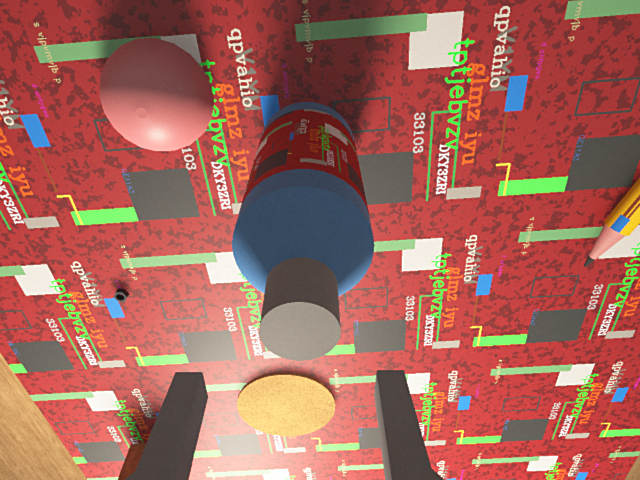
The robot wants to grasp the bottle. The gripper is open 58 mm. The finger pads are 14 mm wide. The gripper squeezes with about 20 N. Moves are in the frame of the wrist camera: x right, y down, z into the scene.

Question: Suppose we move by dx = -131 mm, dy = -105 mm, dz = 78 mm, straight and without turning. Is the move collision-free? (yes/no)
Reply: no
